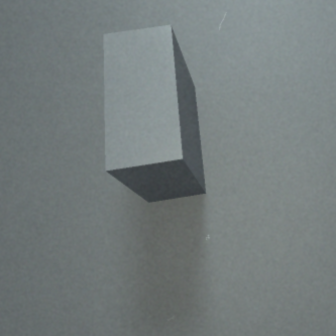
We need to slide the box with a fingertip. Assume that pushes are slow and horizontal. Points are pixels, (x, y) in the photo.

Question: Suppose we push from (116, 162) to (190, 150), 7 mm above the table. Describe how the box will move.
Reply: It slides, and turns counterclockwise by about 30° (seen from above).
